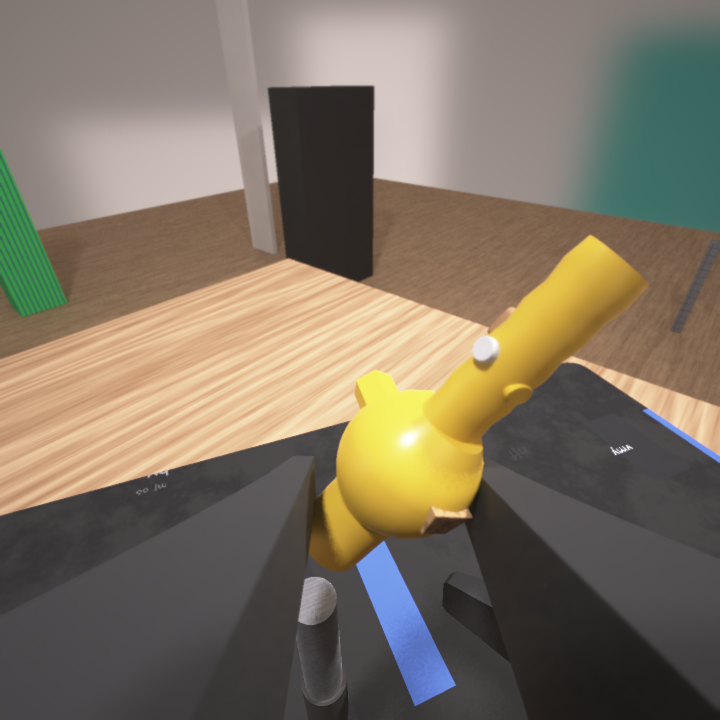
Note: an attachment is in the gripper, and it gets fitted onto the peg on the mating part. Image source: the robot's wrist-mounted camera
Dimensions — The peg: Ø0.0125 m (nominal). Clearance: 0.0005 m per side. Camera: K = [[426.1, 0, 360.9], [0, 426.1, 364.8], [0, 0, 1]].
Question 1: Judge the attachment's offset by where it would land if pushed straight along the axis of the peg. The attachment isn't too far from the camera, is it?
Yes, it is.

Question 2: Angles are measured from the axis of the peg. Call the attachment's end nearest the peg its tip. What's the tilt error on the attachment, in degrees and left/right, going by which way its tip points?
35° left

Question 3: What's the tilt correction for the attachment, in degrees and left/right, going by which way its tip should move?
35° right

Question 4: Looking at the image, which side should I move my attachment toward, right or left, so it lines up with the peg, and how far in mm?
Left, 5.9 mm

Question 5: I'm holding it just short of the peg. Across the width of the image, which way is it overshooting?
To the right.

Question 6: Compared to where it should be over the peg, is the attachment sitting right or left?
right
